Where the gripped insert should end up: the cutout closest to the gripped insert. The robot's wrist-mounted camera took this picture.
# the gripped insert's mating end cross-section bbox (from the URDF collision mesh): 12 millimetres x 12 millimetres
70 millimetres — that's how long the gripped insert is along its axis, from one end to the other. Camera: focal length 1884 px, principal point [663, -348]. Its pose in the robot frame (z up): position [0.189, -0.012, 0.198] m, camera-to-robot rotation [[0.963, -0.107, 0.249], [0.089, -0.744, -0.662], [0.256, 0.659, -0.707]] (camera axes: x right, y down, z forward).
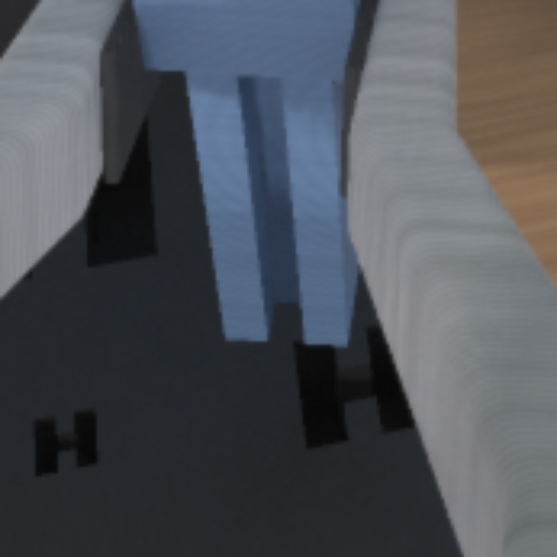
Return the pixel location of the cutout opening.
[357, 382]
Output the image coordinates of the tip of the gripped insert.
[296, 286]
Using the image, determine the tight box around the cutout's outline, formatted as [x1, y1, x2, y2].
[294, 319, 421, 449]
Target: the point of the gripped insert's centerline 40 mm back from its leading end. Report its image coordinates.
[274, 55]
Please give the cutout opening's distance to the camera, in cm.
21.7 cm
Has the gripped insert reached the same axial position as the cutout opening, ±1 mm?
no
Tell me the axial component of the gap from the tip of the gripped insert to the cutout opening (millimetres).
16.7 mm
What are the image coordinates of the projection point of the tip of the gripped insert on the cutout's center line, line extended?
[354, 302]
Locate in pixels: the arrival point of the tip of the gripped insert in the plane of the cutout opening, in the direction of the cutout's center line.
[302, 367]
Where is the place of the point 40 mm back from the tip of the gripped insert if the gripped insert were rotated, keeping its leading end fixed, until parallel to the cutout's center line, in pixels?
[277, 46]
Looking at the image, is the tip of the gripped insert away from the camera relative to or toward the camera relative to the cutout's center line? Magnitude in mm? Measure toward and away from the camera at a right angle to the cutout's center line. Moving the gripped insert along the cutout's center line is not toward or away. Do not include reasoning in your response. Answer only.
away, 2.5 mm
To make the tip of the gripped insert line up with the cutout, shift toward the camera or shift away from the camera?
toward
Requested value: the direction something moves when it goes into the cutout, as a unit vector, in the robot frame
[0.00, -1.00, 0.00]
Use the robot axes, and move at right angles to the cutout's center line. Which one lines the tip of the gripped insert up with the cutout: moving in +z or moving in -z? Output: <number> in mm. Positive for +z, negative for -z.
2.9
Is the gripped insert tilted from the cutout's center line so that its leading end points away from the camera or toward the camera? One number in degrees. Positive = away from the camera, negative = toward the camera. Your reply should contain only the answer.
1
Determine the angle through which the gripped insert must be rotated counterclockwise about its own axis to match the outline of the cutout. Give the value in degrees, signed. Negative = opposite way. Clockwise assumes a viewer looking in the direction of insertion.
16
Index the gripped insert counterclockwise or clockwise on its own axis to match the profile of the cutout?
counterclockwise
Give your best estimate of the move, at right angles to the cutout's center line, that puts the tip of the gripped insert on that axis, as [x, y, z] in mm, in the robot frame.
[5.4, 0.0, 2.9]
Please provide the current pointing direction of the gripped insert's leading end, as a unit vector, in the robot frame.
[0.01, -1.00, -0.02]
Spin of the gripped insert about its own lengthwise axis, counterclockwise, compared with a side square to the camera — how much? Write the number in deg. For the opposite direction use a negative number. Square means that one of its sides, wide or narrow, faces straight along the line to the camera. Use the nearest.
-14
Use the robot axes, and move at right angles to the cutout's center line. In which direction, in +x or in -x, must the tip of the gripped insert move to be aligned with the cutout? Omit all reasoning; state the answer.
+x
